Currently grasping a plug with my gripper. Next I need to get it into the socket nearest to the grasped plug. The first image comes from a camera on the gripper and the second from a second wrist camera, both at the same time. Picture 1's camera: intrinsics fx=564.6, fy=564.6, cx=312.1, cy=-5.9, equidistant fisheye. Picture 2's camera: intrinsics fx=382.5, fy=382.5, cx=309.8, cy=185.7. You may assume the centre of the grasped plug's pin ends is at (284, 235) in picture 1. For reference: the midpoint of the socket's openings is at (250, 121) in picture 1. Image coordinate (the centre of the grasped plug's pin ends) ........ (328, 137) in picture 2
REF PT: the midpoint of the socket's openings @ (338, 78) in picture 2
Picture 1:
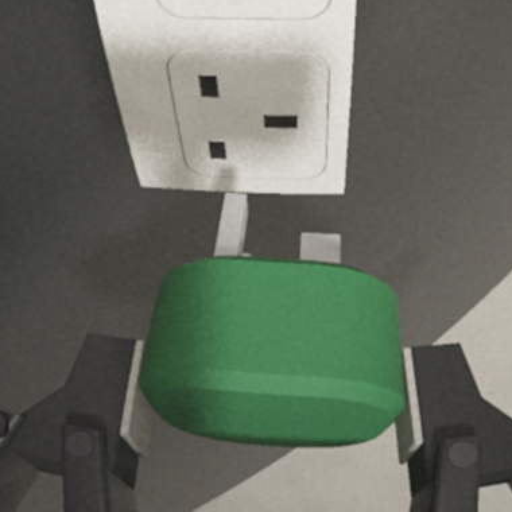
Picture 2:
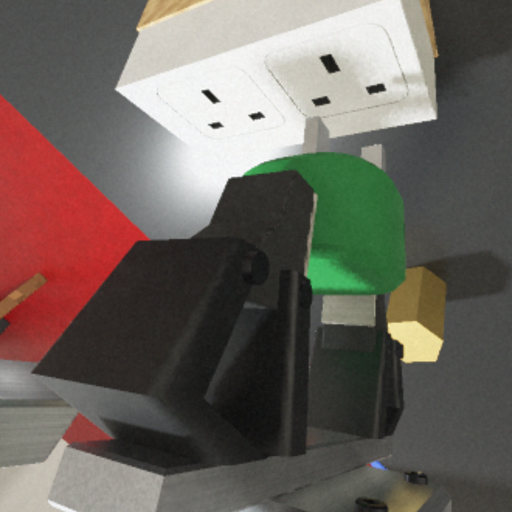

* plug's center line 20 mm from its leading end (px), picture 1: (278, 318)
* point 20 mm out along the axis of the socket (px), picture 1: (243, 181)
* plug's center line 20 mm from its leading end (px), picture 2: (323, 199)
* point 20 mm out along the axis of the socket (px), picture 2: (333, 124)
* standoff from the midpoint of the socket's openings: 32 mm
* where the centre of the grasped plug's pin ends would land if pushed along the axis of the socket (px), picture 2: (336, 56)
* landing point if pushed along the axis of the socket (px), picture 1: (290, 131)
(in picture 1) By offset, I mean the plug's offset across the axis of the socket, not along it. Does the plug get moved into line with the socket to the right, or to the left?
left
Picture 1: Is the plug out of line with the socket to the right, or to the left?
right
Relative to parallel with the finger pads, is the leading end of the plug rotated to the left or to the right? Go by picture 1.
right
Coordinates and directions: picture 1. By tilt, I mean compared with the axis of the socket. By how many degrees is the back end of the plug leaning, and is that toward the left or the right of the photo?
2°, toward the left.
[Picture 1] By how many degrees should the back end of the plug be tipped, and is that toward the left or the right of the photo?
2°, toward the right.
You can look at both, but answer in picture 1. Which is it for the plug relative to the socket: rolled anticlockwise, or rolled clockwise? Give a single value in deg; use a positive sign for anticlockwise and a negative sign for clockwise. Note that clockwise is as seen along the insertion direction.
-2
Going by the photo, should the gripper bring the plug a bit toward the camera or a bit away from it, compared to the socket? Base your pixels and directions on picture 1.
A bit toward the camera, 2 mm.
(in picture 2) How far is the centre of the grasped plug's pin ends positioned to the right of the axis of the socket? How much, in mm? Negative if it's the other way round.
-1
